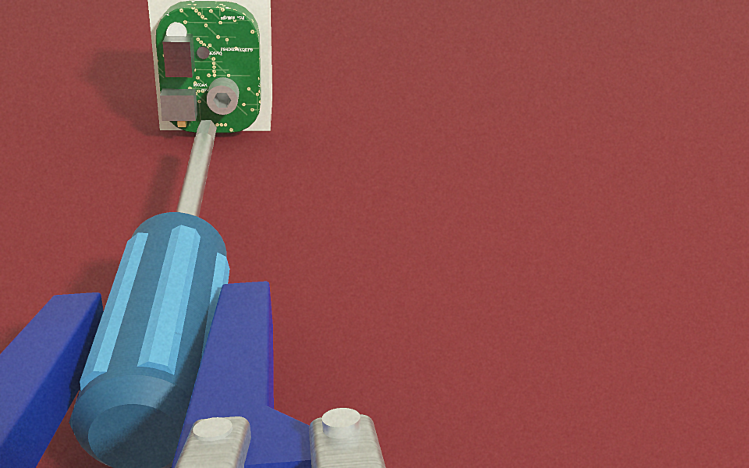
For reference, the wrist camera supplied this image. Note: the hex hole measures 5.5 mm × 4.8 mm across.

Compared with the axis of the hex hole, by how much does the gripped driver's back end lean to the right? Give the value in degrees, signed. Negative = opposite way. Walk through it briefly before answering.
Tip at (207, 127)
50 mm back along its center line: (187, 212)
If it were straight, that would be at (187, 212)
The difference has a component of 0.0 px to the right
At about 4.53 px/mm, that's 0.0 / 4.53 = 0.0 mm
Its back end leans asin(0.0 / 50) = 0° that way
Answer: 0
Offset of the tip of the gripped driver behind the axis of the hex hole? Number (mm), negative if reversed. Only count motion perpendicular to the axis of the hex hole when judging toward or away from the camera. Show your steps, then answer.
Tip at (207, 127), hex hole at (222, 100)
Gap along the axis ≈ 24.0 mm
Pushed straight in, it lands at (214, 96)
Its miss has a component of 1.2 px toward the viewer
Scale that way ≈ 3.1 px/mm
Offset = 1.2 / 3.1 = 0.4 mm
Answer: -0.4
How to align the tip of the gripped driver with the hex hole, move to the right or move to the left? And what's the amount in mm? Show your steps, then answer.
Tip at (207, 127), hex hole at (222, 100)
Gap along the axis ≈ 24.0 mm
Pushed straight in, it lands at (214, 96)
Its miss has a component of 8.4 px to the left
Scale that way ≈ 3.38 px/mm
Offset = 8.4 / 3.38 = 2.5 mm
Answer: 2.5 mm right
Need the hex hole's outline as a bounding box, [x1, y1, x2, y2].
[213, 92, 230, 107]
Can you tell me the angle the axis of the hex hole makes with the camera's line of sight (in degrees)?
21
